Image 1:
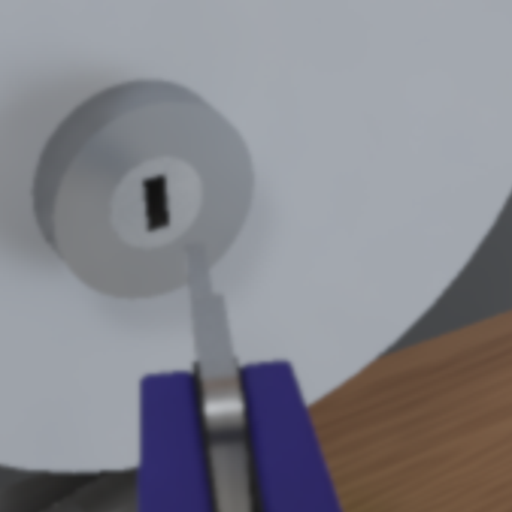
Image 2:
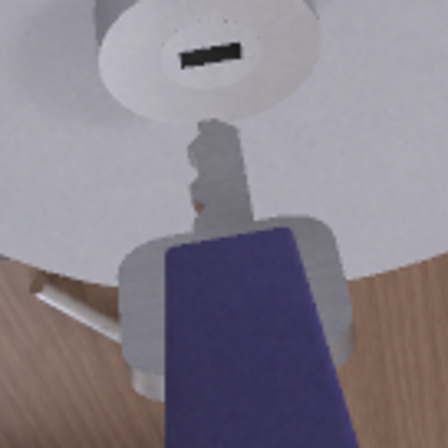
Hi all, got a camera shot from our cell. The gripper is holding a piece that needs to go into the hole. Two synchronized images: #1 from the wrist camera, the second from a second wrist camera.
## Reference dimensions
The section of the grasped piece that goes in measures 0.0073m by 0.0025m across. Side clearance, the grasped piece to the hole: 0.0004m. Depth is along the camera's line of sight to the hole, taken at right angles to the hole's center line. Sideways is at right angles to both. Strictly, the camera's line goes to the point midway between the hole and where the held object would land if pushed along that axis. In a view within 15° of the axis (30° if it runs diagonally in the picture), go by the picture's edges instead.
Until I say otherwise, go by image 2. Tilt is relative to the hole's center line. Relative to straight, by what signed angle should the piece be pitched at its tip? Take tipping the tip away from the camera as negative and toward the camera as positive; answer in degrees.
+21°
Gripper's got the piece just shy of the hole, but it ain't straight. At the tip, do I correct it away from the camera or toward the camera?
Toward
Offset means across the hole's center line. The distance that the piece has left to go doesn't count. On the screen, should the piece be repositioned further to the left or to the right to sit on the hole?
It should be repositioned further to the right.
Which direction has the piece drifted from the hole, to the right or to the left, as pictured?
It has drifted to the left.
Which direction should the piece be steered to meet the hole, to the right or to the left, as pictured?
It should be steered to the right.
